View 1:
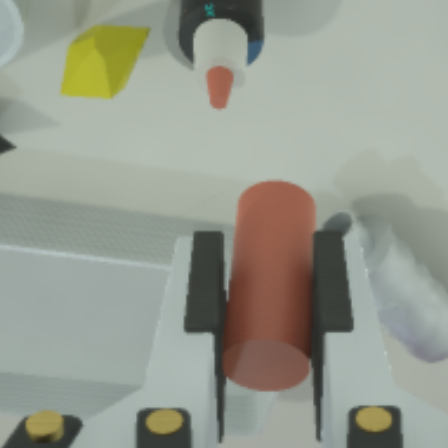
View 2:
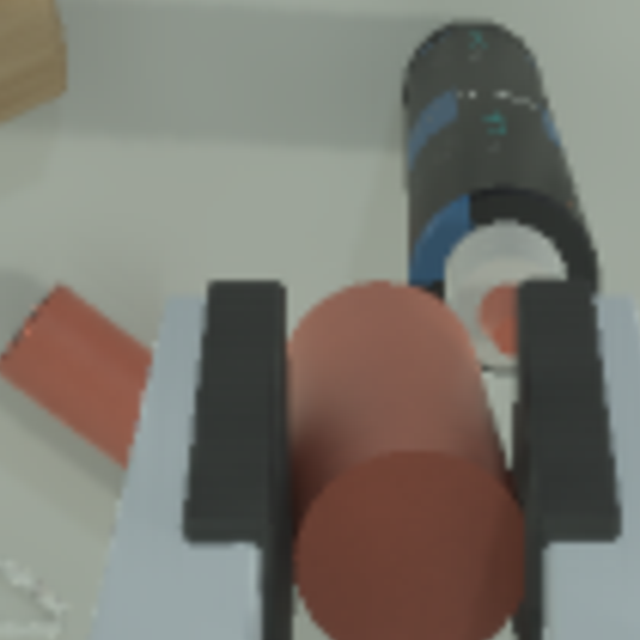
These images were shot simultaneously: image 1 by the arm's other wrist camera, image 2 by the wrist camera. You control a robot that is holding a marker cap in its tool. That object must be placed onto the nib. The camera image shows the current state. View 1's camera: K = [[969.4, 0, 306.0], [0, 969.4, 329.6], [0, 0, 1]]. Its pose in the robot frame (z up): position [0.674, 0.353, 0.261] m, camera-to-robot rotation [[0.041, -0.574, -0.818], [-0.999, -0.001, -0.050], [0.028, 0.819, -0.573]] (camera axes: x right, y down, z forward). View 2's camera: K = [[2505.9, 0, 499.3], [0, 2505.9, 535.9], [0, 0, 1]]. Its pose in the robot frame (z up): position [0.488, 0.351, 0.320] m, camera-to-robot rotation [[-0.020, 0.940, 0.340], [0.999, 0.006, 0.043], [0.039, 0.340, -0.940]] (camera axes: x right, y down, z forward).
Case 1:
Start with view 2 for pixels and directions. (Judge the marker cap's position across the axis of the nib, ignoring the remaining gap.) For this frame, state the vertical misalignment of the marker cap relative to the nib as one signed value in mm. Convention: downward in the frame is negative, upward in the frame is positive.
+4 mm

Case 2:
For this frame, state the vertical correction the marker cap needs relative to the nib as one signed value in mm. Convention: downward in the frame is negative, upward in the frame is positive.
-4 mm

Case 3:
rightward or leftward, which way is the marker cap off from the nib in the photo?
leftward

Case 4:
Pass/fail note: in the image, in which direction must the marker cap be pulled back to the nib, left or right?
Right

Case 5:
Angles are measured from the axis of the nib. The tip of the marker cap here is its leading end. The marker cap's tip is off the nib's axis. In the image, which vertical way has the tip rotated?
Up

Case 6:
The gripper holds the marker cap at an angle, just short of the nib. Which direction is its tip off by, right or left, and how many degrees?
Left, 4 degrees

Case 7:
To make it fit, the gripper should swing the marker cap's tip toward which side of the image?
Right

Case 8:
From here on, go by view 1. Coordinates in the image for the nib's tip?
(218, 102)

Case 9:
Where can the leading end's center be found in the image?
(276, 208)

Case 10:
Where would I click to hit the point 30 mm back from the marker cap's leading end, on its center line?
(267, 337)

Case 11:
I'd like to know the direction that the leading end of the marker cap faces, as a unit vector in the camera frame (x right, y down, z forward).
[0.03, -0.79, 0.61]

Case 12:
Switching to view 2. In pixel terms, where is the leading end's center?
(379, 374)

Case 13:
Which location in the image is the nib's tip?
(513, 337)

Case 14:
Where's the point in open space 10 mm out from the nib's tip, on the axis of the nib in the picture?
(519, 369)

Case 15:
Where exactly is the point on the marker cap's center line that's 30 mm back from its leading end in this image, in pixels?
(406, 525)

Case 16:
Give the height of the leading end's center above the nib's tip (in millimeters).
24 mm

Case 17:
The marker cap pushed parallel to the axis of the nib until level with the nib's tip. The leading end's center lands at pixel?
(381, 293)

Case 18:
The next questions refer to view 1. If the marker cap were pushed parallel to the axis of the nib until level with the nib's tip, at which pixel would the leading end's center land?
(275, 117)
